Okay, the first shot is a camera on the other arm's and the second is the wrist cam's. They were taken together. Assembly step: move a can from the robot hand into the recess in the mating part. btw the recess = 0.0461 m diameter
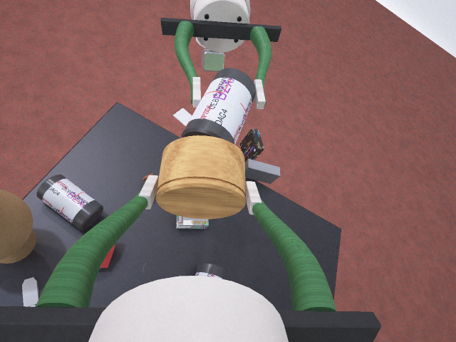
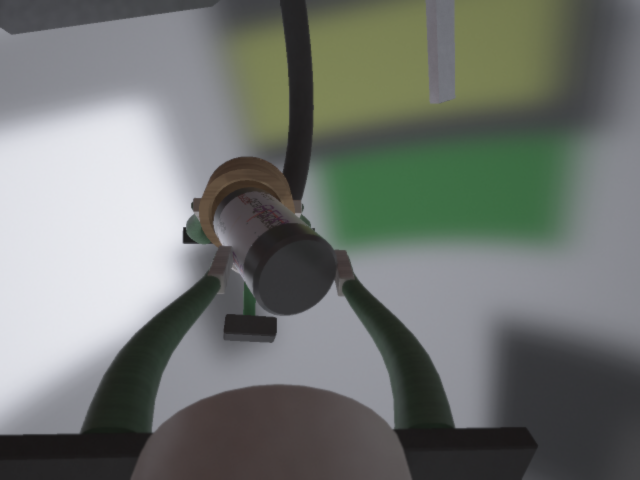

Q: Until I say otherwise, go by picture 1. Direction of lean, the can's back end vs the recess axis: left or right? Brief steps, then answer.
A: Leading end at [204, 148]
50 mm back along its center line: [225, 105]
If it were straight, that would be at [207, 101]
The difference has a component of 18.1 px right
At about 1.14 px/mm, that's 18.1 / 1.14 = 15.9 mm
Its back end leans asin(15.9 / 50) = 19° that way, so its leading end points left
=> right

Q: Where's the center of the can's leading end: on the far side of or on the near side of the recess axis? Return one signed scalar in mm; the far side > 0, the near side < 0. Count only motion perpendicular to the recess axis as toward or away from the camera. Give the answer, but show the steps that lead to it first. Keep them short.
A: Picture 1: leading end at [204, 148], recess at [204, 160]
Picture 2: leading end at [247, 219], recess at [248, 215]
Let g be the gap along the axis, d the offset away from picture 1's camera, and s the offset to the right in picture 1
s ≈ -0.2 mm
In picture 1 it looks 9.2 mm out along the axis: 0.85 g - 0.52 d = 9.2
In picture 2 it looks 2.2 mm out along the axis: 0.37 g - 0.93 d - 0.06 s = 2.2
Solving: g = 12.4 mm, d = 2.6 mm
=> +2.6

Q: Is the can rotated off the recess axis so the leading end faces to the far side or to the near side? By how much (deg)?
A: near side, 1°
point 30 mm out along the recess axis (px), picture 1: [206, 128]
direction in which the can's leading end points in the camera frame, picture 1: [-0.32, 0.80, -0.51]
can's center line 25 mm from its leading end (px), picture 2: [260, 234]
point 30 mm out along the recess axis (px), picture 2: [246, 234]
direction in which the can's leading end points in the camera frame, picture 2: [-0.46, -0.39, 0.80]
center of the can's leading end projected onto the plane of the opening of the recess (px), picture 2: [247, 211]
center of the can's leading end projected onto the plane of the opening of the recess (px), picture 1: [203, 161]
